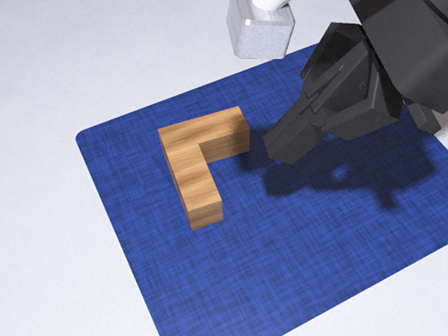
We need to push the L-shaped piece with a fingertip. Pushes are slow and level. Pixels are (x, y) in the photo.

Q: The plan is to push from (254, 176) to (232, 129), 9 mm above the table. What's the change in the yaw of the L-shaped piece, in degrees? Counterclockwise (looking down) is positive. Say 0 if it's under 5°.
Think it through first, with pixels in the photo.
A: In the photo, it goes mostly up.
The center of mass is at (200, 160). Projected to the push's height, it's at (201, 164).
The push's line passes right of the center of mass.
Pushing up, right of the center of mass, turns it counterclockwise.
Answer: 30
